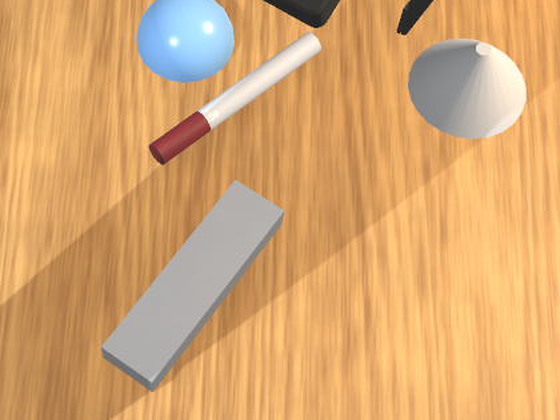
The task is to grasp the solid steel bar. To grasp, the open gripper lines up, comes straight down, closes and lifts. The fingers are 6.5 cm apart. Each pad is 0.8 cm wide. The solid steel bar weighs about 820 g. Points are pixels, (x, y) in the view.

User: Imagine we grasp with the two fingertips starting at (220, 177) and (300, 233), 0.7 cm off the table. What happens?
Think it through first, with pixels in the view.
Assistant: Way in: clear.
The fingers overlap it by 1.3 cm from their tips.
Width at the pads: 3.7 cm
Once gripped, the pads press on it head-on.
Weight: about 820 g
Center of mass: (195, 283), 7.0 cm horizontally from the middle of where it's gripped
That's more twist than the pads can resist.
Answer: It swings in the fingers, since they grip too far from its center of mass.
